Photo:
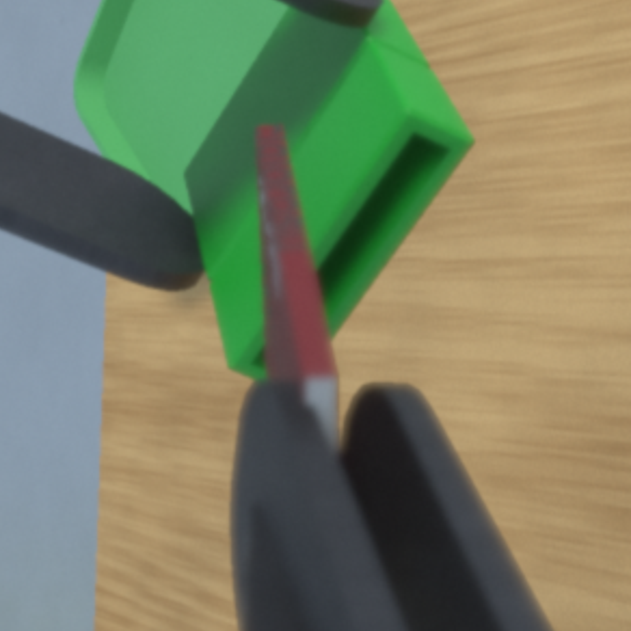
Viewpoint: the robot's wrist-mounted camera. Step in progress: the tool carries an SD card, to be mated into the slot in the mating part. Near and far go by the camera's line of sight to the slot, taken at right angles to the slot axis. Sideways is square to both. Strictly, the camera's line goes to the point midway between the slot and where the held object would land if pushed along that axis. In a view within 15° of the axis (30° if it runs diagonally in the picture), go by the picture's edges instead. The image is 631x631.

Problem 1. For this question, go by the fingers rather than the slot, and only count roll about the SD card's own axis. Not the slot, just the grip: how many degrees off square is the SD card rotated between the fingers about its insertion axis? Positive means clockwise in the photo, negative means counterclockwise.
-9°
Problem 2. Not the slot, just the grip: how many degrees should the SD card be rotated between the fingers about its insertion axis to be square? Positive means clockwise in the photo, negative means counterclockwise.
9°
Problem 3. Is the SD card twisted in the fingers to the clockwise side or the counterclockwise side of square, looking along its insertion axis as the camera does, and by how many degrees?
the counterclockwise side, 9 degrees
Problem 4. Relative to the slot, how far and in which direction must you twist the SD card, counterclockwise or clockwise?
Twist it 33° clockwise.
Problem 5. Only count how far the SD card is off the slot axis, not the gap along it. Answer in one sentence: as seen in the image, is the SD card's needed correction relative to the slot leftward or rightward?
Its needed correction is rightward.
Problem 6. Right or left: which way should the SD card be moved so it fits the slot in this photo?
right
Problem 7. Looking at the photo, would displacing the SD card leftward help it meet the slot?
No
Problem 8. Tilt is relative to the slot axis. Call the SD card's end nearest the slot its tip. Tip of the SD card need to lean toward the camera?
No
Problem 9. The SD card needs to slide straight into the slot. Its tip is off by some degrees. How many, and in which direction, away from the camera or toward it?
2 degrees, toward the camera.
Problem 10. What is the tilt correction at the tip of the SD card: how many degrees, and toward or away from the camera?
2° away from the camera
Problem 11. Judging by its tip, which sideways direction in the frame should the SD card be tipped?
Left
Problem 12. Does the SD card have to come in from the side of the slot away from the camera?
No
